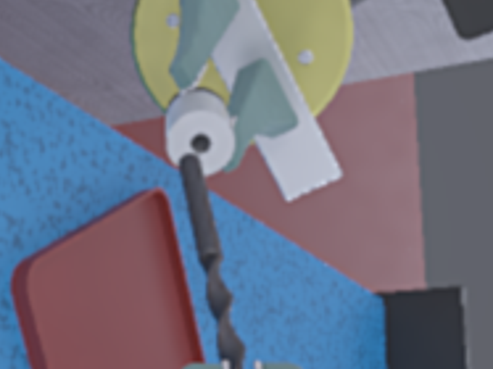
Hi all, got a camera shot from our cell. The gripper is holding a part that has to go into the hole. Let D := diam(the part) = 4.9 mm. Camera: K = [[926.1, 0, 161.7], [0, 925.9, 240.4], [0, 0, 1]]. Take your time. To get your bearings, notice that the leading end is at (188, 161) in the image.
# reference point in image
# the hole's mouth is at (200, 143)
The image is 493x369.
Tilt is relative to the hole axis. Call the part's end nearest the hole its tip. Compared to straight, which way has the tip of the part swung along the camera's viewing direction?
Toward the camera
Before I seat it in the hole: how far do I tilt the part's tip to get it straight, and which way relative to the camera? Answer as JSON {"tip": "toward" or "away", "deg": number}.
{"tip": "away", "deg": 17}
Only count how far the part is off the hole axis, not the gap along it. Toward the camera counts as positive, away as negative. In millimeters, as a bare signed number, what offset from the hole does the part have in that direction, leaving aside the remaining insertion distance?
4.9
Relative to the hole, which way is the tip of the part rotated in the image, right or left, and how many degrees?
Left, 3 degrees
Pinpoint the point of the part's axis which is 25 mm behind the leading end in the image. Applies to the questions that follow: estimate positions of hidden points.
(206, 237)
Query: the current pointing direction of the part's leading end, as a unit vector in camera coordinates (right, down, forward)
[-0.11, -0.65, 0.75]
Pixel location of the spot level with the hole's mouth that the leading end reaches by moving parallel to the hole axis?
(184, 126)
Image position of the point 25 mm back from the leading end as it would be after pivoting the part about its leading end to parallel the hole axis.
(194, 204)
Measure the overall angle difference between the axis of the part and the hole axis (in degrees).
18
